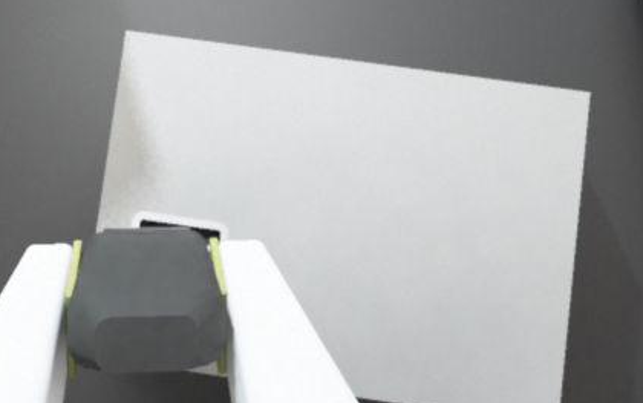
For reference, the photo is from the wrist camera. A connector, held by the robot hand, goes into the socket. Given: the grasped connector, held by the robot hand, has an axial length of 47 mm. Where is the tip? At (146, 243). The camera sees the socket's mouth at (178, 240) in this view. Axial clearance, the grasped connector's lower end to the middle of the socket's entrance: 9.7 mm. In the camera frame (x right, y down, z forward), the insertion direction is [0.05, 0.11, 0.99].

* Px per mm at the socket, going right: 6.6
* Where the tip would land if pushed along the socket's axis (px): (153, 237)
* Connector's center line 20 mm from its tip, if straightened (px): (128, 259)
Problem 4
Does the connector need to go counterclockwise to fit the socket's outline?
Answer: No
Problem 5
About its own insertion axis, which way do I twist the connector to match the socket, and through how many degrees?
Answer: Clockwise, through 8.4 degrees.
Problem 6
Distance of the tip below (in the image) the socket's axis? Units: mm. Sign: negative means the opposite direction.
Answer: -0.5
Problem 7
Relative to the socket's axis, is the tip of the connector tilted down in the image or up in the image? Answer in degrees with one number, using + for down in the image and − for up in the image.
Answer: -6.1
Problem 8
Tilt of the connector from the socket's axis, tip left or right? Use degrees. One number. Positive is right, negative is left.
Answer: -6.3
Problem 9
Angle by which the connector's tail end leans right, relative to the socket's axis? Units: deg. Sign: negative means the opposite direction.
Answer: 6.3
